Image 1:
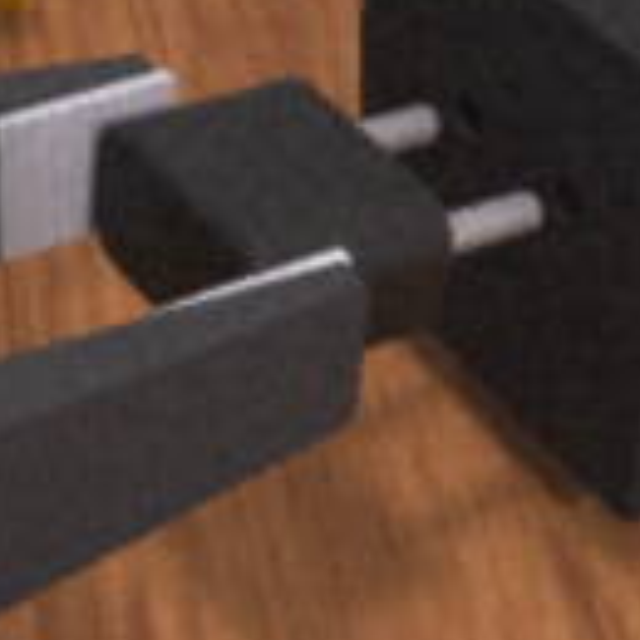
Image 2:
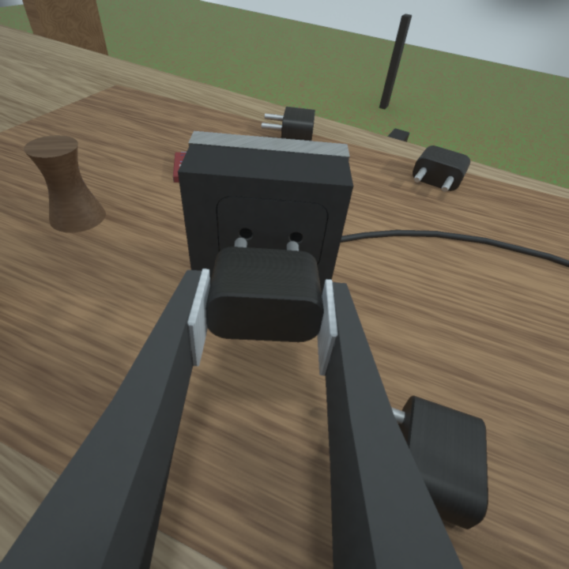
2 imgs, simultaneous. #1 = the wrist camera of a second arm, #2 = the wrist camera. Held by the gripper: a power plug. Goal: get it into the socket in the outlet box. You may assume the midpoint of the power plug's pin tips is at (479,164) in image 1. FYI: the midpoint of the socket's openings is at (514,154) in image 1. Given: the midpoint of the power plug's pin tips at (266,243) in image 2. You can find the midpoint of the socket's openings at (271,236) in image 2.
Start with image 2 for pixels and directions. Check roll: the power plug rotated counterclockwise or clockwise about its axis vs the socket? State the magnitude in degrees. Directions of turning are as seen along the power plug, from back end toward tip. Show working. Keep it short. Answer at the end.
Across its tip, its midline runs from (235,241) to (297,245)
Matched to the socket, that would run from (235,242) to (298,245)
So it's rolled about 1° clockwise
So: clockwise, 1°
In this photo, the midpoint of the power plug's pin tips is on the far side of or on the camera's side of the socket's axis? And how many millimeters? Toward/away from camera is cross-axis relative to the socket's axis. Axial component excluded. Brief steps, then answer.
Image 2: tip at (266,243), socket at (271,236)
Image 1: tip at (479,164), socket at (514,154)
Let g be the gap along the axis, d the offset away from image 2's camera, and s the offset to the right in image 2
s ≈ -1.3 mm
In image 2 it looks 3.0 mm out along the axis: 0.62 g + 0.79 d + 0.01 s = 3.0
In image 1 it looks 4.1 mm out along the axis: 0.86 g + 0.35 d - 0.36 s = 4.1
Solving: g = 3.9 mm, d = 0.7 mm
So: far side, 0.7 mm
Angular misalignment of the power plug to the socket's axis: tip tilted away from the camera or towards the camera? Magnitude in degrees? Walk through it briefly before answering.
If it were straight, the power plug would be seen about 39° from end-on
It's seen about 32° from end-on
Its back end leans 39 - 32 = 7° towards the camera, so its tip points away from the camera
So: away, 7°
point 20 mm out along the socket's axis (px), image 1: (365,211)
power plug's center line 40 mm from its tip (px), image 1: (175,254)
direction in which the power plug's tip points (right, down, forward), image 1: [0.85, -0.21, 0.49]
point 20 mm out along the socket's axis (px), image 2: (268,272)
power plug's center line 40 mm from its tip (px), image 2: (264,318)
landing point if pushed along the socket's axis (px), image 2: (267,237)
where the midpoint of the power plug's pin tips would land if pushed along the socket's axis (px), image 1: (507,154)
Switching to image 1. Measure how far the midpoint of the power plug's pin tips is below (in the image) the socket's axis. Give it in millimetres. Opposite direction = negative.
-0.3
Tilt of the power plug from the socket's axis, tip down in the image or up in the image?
down
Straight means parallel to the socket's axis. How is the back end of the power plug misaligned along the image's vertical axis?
Tilted up
